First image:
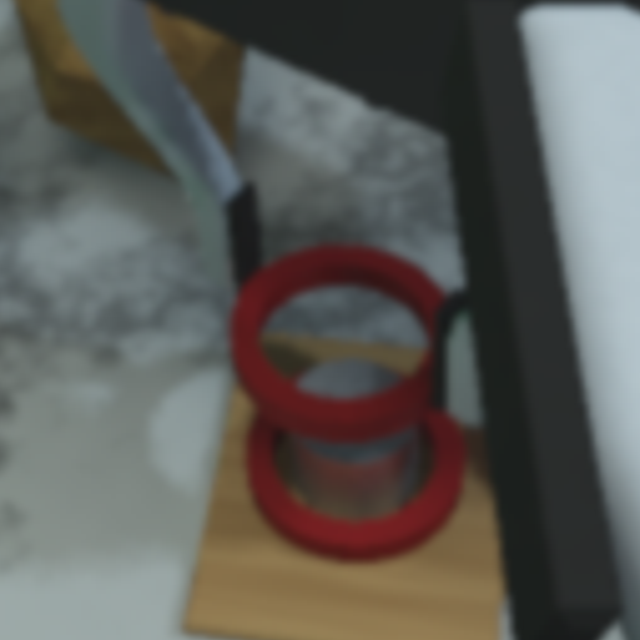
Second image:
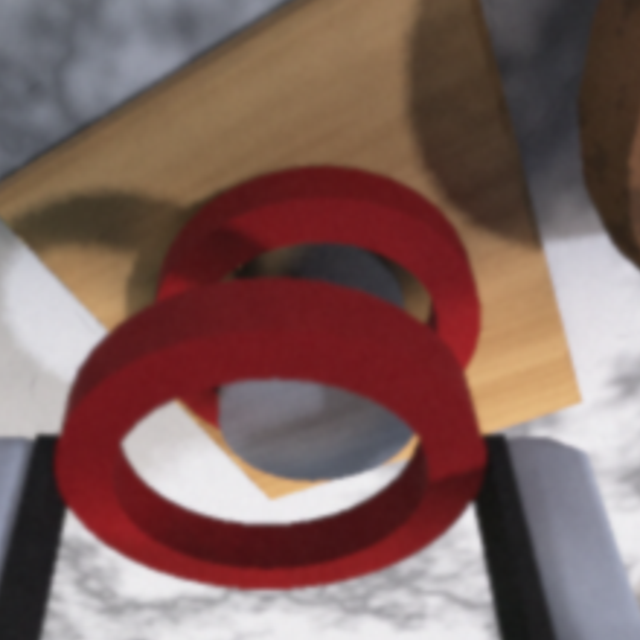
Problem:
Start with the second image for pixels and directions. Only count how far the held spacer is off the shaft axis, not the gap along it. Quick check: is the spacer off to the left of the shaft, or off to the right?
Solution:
It's off to the left.

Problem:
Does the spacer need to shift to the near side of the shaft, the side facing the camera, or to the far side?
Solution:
far

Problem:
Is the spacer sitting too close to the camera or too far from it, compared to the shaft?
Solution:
Too close
